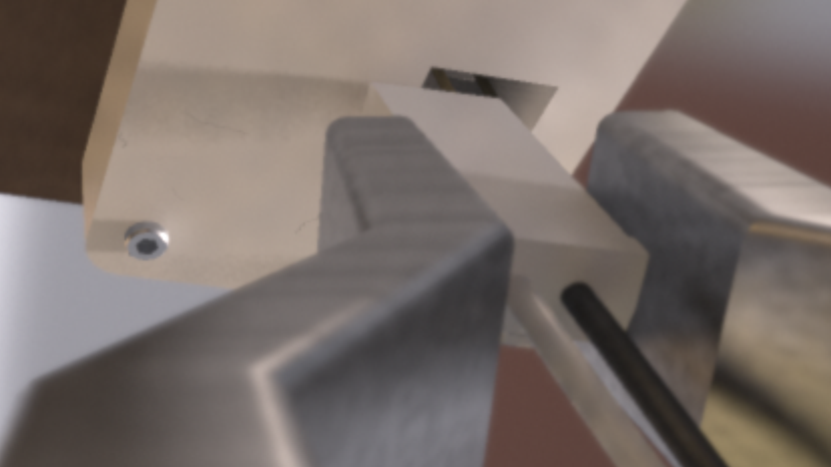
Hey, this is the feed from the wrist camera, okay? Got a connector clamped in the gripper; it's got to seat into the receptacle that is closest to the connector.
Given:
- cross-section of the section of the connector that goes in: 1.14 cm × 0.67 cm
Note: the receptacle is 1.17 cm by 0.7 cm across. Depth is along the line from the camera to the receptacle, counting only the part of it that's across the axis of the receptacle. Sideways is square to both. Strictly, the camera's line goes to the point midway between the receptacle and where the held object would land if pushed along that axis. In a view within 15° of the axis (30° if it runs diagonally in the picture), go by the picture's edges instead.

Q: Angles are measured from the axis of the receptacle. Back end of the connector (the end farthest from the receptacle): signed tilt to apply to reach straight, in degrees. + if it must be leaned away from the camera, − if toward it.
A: 11°

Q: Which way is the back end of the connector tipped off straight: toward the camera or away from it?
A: The back end is tipped toward the camera.

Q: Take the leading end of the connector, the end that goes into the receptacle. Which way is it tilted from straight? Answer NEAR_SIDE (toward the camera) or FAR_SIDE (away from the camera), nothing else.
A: FAR_SIDE

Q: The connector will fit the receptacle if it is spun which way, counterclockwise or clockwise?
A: clockwise

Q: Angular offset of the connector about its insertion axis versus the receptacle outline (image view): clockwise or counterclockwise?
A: counterclockwise

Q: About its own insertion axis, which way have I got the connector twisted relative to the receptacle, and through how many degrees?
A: Counterclockwise, through 3 degrees.

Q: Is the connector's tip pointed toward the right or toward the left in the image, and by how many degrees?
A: Toward the left, 6°

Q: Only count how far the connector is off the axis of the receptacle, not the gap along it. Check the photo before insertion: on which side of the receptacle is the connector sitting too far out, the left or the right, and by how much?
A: The left, 4.6 mm

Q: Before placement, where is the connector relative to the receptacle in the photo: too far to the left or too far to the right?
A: It's too far to the left.

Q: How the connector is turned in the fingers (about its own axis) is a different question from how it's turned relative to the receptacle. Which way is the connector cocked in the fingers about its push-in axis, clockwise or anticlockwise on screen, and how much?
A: clockwise, 9°
